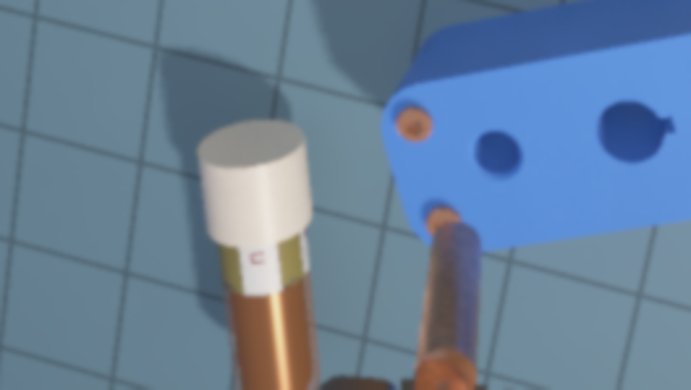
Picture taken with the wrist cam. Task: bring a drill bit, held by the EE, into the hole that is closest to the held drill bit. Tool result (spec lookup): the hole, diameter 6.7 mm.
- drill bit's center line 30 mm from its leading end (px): (447, 356)
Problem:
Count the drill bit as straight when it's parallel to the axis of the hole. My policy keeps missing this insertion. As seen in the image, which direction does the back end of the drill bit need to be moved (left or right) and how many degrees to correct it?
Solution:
Left, 7 degrees
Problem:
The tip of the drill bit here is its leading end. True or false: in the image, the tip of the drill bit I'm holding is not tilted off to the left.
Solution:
False
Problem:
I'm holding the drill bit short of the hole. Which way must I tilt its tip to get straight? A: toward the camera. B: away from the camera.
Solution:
A
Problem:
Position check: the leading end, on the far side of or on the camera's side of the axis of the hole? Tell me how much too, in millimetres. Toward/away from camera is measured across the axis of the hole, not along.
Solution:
far side, 1 mm
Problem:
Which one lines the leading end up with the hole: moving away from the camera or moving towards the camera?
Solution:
towards
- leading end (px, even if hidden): (456, 244)
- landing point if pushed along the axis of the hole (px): (489, 161)
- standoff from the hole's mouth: 22 mm
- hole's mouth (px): (495, 154)
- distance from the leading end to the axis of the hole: 1 mm
